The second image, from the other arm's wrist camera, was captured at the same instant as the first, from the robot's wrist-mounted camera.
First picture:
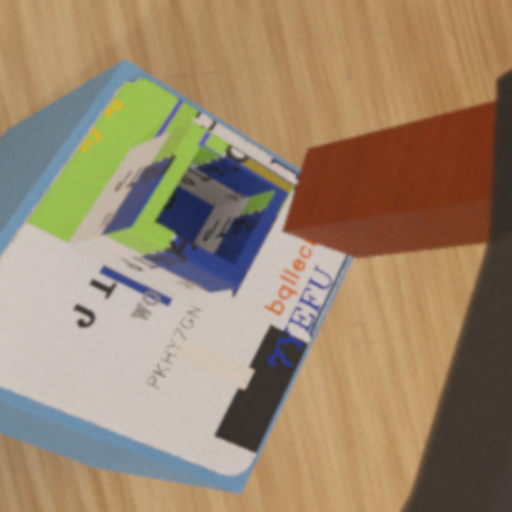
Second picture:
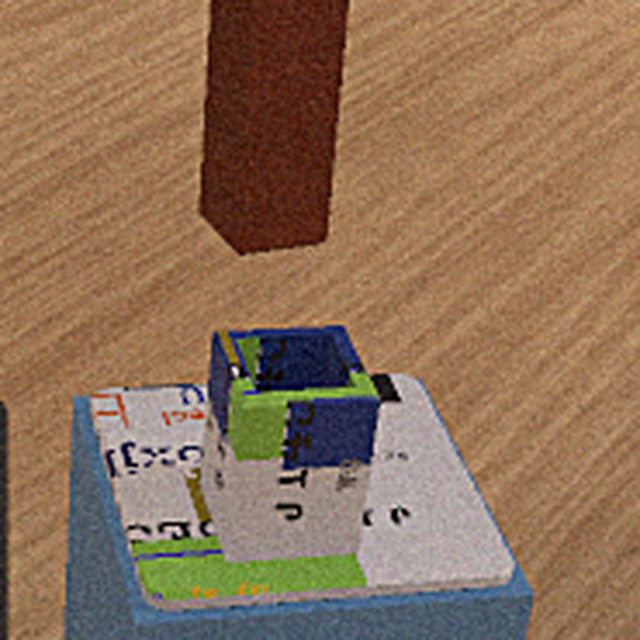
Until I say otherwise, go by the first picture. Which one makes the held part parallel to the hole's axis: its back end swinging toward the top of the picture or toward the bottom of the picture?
up
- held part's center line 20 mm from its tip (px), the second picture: [274, 55]

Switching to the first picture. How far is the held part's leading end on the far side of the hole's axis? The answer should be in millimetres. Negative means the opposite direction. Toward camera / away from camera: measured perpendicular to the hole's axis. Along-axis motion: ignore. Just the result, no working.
7.8

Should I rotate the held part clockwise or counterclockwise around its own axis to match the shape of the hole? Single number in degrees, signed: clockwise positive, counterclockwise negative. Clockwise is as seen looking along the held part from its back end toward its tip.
11

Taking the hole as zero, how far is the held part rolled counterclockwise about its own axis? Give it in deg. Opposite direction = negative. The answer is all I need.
11
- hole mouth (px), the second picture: [295, 362]
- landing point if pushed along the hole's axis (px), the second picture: [252, 326]

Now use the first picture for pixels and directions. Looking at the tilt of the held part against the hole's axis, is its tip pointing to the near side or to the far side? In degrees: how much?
near side, 3°

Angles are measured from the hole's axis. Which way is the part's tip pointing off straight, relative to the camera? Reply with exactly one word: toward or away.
toward
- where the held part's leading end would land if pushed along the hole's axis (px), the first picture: [282, 215]
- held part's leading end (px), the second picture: [262, 231]
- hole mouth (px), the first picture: [218, 204]
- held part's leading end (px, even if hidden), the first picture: [330, 204]
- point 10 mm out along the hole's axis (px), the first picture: [255, 194]
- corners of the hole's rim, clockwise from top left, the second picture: [235, 338], [331, 334], [356, 387], [257, 392]
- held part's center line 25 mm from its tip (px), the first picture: [462, 180]

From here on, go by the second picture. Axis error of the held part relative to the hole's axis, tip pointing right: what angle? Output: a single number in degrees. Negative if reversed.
1
